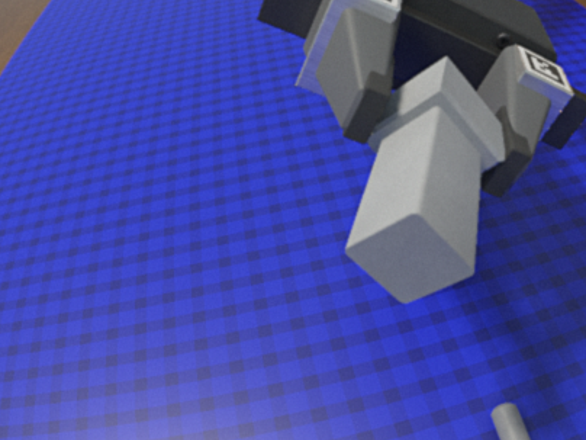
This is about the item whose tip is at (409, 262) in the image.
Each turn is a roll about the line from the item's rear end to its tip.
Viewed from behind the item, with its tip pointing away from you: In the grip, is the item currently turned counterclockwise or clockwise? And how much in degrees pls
counterclockwise, 25 deg

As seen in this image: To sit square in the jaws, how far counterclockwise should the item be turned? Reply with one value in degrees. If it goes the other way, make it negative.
25
